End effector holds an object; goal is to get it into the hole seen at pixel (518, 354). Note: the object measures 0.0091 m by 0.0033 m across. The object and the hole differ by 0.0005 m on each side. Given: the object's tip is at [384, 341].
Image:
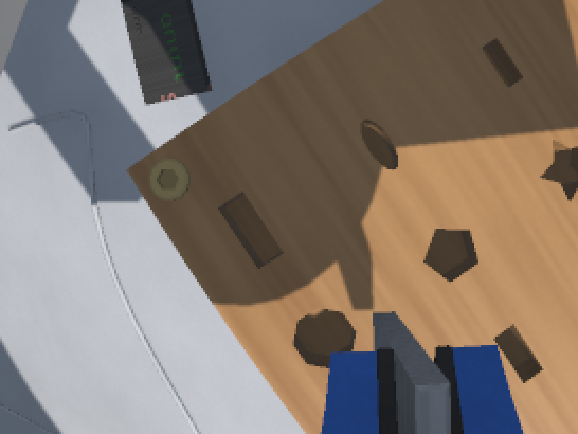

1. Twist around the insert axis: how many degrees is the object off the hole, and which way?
32°, clockwise
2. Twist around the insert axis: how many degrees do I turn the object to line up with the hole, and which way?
32°, counterclockwise
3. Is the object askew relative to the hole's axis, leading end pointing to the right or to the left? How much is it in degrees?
left, 1°
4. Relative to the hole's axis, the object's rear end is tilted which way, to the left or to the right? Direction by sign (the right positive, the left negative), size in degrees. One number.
+1
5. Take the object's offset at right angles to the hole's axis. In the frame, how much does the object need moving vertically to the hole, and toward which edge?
5.2 mm, toward the bottom edge
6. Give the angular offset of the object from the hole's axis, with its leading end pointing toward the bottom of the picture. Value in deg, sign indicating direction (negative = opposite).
+1
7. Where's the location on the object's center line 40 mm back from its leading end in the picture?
[433, 431]
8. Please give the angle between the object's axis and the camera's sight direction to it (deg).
14°
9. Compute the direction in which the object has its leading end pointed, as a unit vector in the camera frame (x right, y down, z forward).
[-0.09, 0.09, 0.99]
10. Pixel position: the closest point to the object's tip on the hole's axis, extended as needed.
[533, 366]
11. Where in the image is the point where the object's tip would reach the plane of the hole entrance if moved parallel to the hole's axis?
[379, 329]
